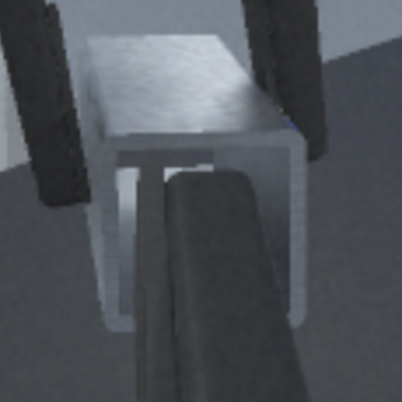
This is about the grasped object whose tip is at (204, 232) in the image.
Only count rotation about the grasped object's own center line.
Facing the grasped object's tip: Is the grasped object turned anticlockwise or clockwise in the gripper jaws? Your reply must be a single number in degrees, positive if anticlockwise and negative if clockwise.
-9
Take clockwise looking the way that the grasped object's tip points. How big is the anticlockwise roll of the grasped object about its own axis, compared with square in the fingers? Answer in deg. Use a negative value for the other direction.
9
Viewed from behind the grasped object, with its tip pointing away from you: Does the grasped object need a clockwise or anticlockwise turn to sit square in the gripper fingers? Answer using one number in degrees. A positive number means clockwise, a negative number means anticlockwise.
9
